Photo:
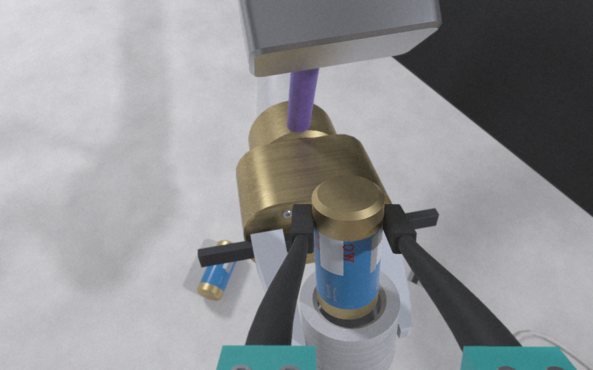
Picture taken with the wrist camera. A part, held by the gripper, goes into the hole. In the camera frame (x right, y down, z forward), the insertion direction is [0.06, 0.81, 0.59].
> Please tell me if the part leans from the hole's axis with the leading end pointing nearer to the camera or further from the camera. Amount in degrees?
0.0°
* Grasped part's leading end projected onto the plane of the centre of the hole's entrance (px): (347, 297)
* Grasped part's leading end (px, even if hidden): (347, 297)
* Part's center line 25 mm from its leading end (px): (347, 254)
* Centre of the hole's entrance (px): (349, 297)
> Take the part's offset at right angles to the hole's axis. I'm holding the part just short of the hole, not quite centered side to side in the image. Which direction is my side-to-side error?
Leftward.
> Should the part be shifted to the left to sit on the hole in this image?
No
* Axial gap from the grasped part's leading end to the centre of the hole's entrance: 0.2 mm
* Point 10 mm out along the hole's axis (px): (349, 281)
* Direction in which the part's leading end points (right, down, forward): [0.06, 0.81, 0.59]
